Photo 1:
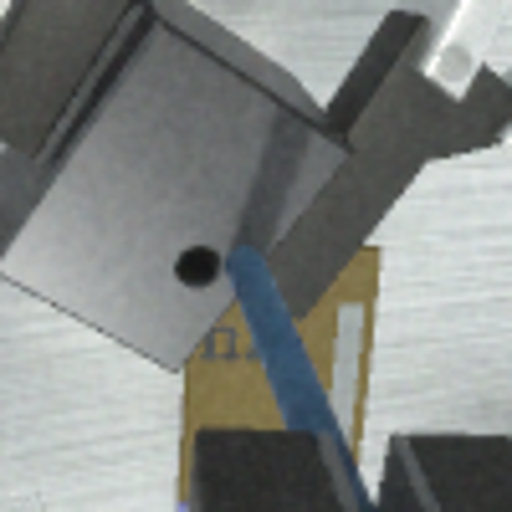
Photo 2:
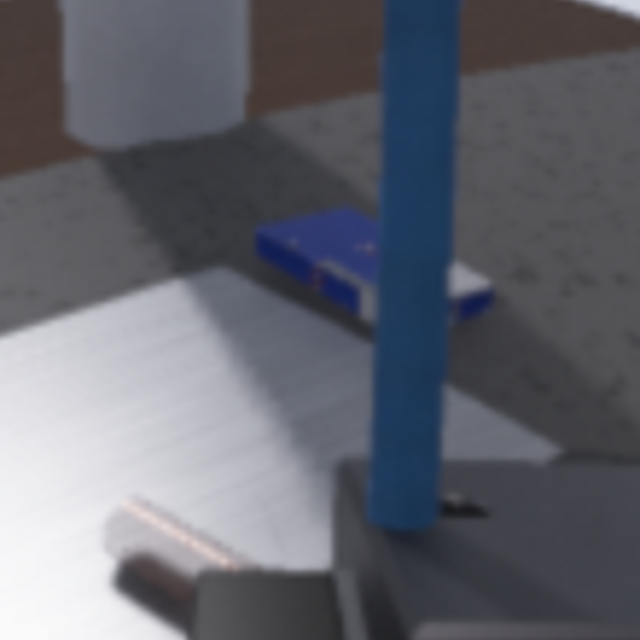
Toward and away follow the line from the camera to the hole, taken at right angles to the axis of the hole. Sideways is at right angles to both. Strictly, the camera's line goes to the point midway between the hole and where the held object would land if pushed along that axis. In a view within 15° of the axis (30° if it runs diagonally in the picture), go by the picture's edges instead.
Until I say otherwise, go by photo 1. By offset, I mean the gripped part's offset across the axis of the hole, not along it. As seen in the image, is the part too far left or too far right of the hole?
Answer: Too far right
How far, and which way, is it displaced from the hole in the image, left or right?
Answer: 5 mm right
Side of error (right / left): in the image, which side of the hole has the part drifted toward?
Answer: Right
